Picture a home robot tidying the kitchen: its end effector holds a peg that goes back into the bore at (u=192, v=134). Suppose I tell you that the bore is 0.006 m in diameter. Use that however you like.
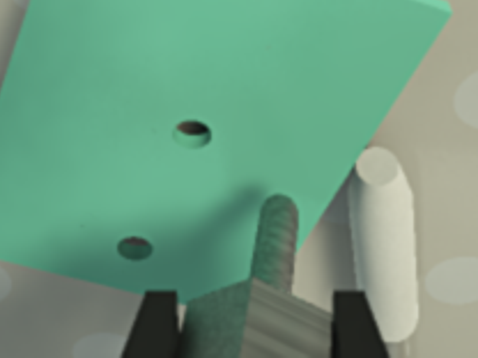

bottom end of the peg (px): (281, 199)
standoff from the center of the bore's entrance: 4.4 mm
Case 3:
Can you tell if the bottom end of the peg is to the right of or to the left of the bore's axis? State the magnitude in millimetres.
right, 13.7 mm
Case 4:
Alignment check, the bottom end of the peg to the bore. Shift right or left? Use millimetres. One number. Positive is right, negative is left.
-13.7
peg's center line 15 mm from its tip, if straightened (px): (286, 312)
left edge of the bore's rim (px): (172, 134)
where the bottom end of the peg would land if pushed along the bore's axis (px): (280, 172)
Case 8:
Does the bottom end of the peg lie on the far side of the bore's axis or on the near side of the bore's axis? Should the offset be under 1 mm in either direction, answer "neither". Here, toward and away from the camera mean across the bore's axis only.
far side
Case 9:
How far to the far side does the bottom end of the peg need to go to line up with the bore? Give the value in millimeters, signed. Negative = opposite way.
-7.7
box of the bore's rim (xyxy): [172, 120, 211, 149]
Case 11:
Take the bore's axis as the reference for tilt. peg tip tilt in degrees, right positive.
9.6
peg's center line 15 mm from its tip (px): (267, 305)
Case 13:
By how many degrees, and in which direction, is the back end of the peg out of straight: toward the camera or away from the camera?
3.7°, toward the camera
